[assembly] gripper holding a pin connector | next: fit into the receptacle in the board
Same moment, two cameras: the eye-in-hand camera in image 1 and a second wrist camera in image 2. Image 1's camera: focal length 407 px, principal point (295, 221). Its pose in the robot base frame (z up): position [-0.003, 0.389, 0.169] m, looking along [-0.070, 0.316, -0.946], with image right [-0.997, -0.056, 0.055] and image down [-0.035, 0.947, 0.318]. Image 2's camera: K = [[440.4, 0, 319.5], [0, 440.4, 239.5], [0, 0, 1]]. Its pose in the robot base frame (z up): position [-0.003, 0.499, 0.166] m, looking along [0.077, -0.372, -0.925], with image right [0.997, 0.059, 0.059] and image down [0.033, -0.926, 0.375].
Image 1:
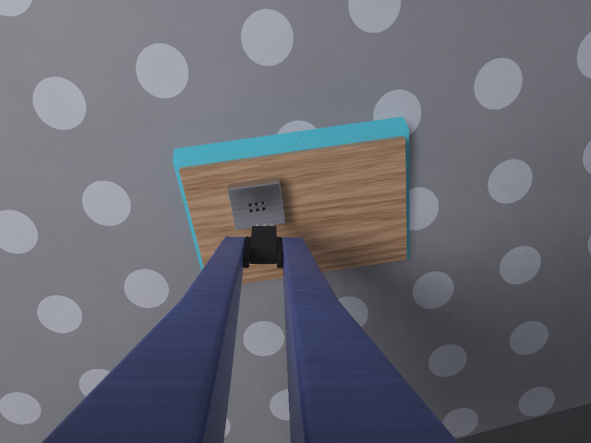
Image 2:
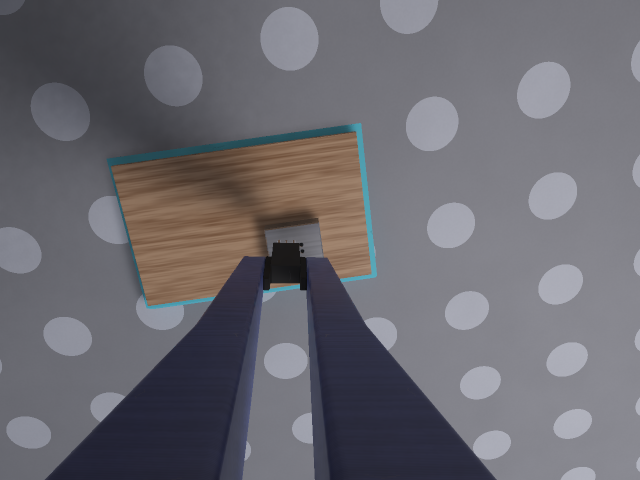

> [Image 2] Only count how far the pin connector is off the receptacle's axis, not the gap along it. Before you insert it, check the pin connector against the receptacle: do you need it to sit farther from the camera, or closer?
Farther
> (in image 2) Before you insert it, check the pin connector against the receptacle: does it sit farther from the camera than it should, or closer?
Closer
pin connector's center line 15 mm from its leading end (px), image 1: (263, 243)
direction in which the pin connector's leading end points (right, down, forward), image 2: [-0.06, -0.35, 0.94]
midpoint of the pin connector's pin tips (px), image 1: (264, 227)
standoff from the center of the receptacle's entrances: 9.4 mm
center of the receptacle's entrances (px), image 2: (295, 248)
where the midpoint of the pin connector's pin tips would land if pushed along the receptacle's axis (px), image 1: (264, 217)
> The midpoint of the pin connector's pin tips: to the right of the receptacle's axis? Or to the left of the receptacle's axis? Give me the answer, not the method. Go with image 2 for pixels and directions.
left
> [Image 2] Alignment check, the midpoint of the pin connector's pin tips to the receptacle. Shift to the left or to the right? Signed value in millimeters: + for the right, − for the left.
3.1
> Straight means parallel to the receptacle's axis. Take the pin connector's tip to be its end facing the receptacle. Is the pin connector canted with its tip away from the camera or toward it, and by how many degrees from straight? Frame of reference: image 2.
Tip toward the camera, 4.3°
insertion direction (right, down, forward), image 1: [-0.07, -0.42, 0.91]
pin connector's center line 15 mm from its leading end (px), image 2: (285, 261)
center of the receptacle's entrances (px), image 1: (257, 207)
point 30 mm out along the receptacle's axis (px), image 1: (255, 242)
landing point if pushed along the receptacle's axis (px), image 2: (287, 237)
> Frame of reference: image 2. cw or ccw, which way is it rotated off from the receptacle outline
cw
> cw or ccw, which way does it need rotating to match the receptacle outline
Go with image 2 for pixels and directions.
ccw
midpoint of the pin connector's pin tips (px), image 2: (286, 244)
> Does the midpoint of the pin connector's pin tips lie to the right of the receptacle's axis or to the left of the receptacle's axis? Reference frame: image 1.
right
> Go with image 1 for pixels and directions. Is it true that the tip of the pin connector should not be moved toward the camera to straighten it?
No
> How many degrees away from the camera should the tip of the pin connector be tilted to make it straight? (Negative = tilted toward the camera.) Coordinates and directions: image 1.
-4.3°
